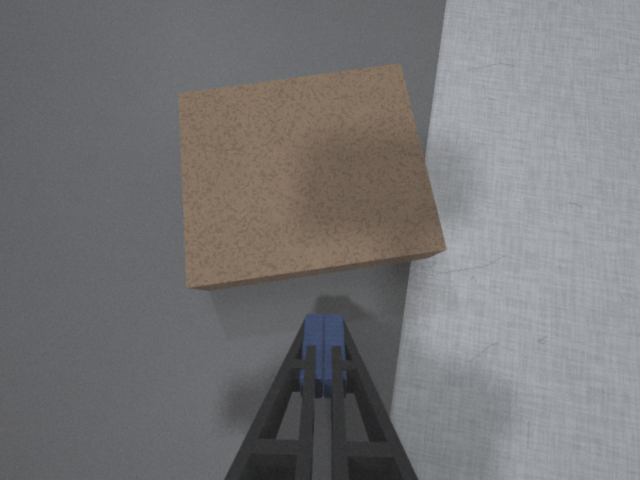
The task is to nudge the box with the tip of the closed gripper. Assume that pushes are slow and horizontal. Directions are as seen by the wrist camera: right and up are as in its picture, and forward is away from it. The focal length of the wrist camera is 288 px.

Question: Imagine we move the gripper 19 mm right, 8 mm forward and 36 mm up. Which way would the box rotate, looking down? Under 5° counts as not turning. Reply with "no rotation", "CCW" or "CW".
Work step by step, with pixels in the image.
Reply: The push goes from (324, 323) to (370, 231).
In the image, it goes mostly up.
The center of mass is at (304, 176). Projected to the push's height, it's at (303, 171).
The push's line passes right of the center of mass.
Pushing up, right of the center of mass, turns it counterclockwise.
Answer: CCW

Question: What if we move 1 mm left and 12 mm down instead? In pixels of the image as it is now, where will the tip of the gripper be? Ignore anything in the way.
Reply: (322, 356)

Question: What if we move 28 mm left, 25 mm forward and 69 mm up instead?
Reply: (264, 162)

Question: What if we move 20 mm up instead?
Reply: (324, 272)
